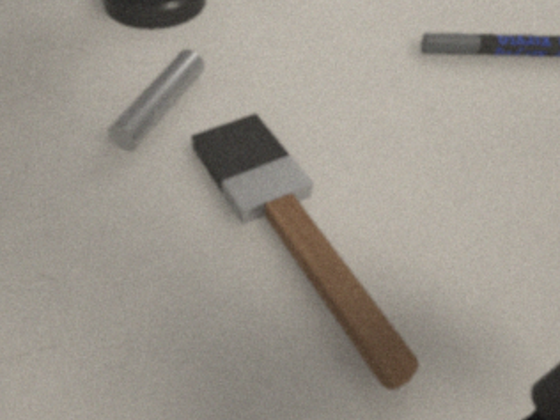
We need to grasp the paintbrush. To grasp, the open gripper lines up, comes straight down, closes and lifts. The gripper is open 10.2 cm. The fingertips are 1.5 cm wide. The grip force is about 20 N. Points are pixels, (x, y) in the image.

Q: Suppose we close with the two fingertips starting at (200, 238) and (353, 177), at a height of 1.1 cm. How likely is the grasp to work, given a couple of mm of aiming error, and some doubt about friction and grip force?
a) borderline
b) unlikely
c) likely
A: a
